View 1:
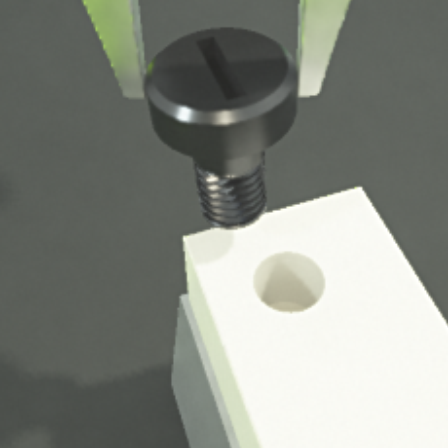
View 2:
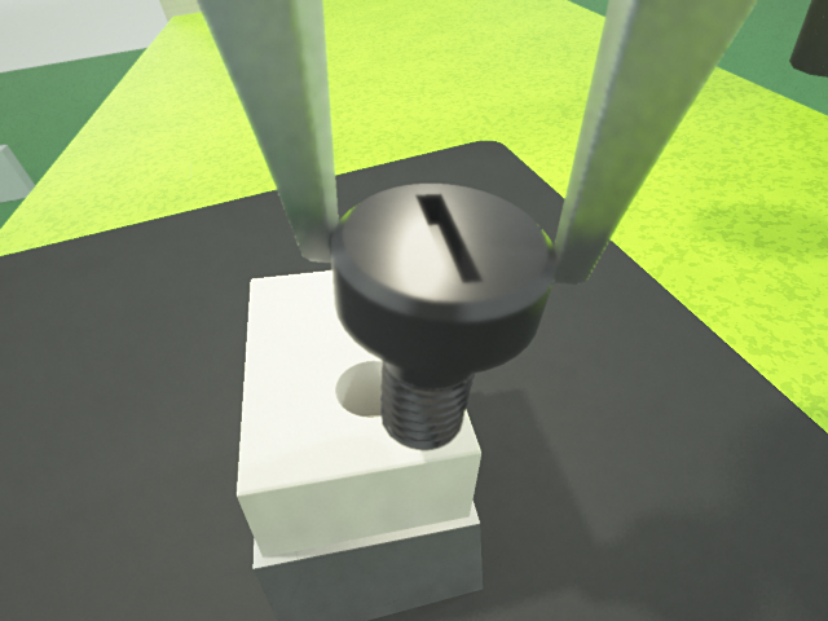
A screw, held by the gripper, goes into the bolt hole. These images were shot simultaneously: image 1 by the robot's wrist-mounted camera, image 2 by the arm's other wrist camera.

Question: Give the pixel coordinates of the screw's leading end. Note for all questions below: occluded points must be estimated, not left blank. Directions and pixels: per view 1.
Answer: x=233, y=205
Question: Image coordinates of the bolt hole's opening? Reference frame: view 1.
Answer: x=289, y=281
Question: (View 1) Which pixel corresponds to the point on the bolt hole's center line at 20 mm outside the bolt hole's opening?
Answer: x=292, y=225
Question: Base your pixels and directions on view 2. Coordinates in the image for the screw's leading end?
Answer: x=421, y=416
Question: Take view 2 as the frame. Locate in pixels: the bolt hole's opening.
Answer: x=372, y=387
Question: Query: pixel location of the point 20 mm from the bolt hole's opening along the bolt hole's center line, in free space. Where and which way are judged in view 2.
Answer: x=368, y=321
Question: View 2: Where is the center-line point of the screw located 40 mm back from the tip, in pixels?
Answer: x=444, y=240
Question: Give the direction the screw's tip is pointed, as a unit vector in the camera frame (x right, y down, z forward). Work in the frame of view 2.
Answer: [-0.07, 0.73, 0.68]
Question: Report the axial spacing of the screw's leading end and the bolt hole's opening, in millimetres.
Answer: 10 mm
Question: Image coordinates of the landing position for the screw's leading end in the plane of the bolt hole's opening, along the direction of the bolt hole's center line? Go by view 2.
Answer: x=420, y=447
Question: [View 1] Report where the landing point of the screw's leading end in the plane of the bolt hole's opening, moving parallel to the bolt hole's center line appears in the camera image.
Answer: x=234, y=233
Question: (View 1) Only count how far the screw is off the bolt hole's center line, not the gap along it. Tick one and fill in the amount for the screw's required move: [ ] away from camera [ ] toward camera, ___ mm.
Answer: Toward camera, 14 mm
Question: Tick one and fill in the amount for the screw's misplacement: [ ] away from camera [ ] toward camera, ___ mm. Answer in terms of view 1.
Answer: Away from camera, 14 mm
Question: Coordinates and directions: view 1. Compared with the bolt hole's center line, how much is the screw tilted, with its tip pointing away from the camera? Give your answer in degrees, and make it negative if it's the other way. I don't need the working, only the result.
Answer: -1.2
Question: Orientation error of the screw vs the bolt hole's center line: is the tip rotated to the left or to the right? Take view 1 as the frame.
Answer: Right
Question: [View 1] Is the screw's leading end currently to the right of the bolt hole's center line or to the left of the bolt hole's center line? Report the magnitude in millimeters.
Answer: Left, 13 mm
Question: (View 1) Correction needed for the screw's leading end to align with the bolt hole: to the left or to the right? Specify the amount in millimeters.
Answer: Right, 13 mm
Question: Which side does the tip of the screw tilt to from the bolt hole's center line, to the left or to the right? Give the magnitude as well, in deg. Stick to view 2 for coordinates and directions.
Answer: Left, 2.7°
